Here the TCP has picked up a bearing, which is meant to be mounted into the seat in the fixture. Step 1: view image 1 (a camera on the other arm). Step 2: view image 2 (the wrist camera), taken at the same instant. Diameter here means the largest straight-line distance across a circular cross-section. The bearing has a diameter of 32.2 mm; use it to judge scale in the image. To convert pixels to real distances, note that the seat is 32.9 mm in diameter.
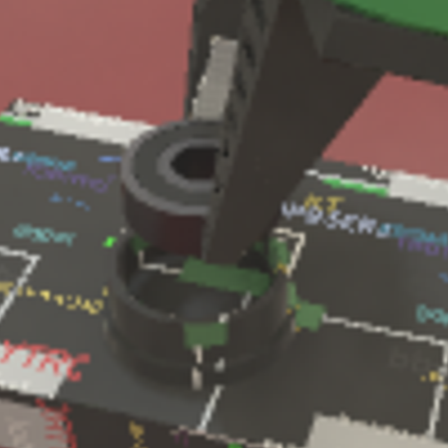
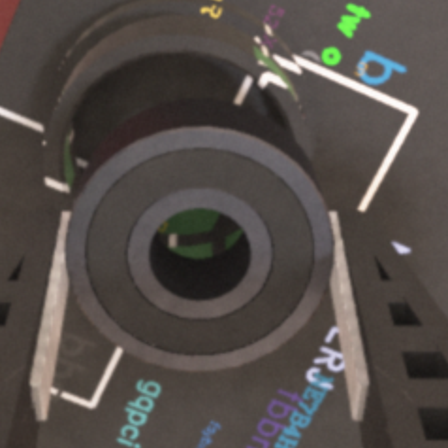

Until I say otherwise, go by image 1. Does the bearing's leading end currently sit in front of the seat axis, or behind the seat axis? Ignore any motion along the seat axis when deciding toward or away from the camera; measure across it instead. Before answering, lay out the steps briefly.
Image 1: leading end at (203, 204), seat at (198, 259)
Image 2: leading end at (199, 215), seat at (178, 164)
Let g be the gap along the axis, d the offset away from image 1's camera, and s the offset to the right in image 1
s ≈ 1.6 mm
In image 1 it looks 11.1 mm out along the axis: 0.75 g + 0.66 d = 11.1
In image 2 it looks 3.0 mm across the axis (right is positive): 1.0 d - 0.03 s = 3.0
Solving: g = 12.1 mm, d = 3.0 mm
=> behind

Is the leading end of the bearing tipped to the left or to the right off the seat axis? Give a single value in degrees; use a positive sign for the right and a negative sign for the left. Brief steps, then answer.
Leading end at (203, 204)
10 mm back along its center line: (202, 164)
If it were straight, that would be at (202, 164)
The difference has a component of 0.1 px to the left
At about 5.13 px/mm, that's 0.1 / 5.13 = 0.0 mm
Its rear end leans asin(0.0 / 10) = 0° that way
=> 0

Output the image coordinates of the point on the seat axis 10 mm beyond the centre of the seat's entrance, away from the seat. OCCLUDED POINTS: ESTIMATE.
(196, 222)

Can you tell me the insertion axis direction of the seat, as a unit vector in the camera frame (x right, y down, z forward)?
[-0.05, 0.68, 0.73]

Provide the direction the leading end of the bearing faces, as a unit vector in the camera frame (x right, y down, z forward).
[-0.05, 0.68, 0.73]

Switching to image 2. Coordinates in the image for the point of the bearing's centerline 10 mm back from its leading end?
(199, 254)

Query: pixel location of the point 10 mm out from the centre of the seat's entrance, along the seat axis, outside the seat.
(176, 195)

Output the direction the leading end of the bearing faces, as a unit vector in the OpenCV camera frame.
[-0.01, -0.26, 0.97]

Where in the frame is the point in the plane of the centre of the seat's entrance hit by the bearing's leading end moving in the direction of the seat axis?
(198, 176)

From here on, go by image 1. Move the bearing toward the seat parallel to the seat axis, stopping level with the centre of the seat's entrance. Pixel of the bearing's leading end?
(205, 249)
